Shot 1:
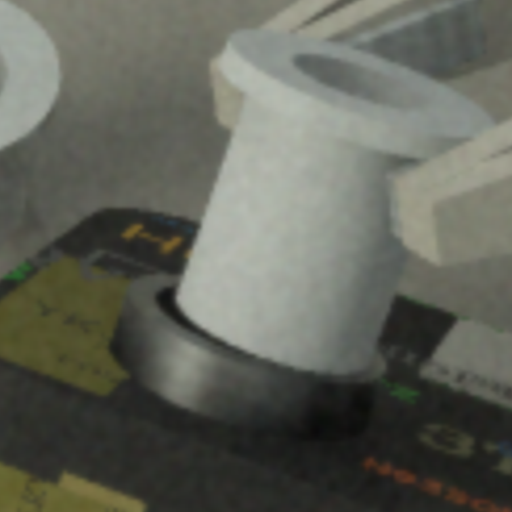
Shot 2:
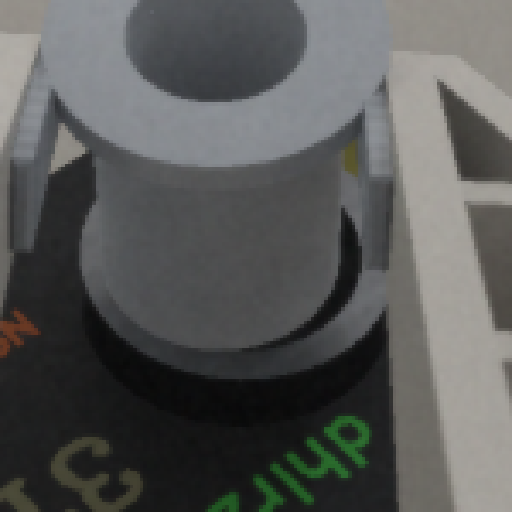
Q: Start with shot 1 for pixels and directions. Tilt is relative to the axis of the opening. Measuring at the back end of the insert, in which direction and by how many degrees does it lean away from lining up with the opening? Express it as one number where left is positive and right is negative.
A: -2°
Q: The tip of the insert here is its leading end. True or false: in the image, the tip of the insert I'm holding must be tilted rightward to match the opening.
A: True
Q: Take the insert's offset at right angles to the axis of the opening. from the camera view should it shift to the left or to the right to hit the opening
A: to the left
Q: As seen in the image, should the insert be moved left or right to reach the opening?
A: Left
